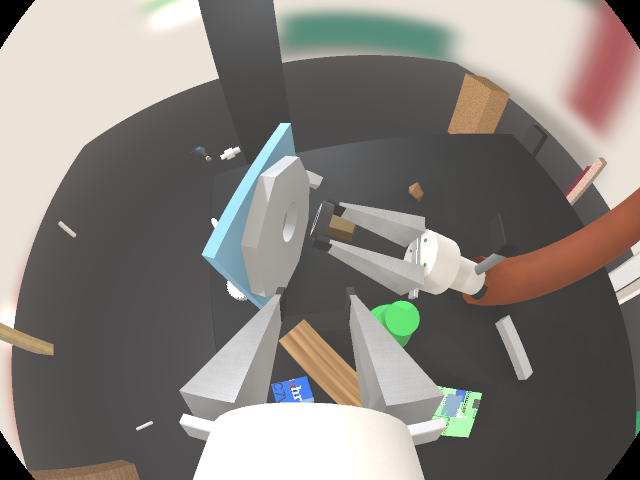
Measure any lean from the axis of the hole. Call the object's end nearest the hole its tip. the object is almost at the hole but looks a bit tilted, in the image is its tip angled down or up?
its tip is angled up.

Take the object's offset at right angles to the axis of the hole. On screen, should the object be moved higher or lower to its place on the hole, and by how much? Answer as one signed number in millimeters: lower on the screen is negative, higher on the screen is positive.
-8.1 mm

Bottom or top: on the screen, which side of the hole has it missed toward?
top

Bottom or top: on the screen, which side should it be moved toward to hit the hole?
bottom

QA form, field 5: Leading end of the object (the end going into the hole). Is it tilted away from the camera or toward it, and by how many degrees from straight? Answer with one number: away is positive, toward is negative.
-15°

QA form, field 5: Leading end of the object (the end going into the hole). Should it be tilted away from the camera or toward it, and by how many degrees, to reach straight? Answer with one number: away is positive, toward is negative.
15°

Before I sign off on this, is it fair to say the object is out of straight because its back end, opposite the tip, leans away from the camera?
Yes
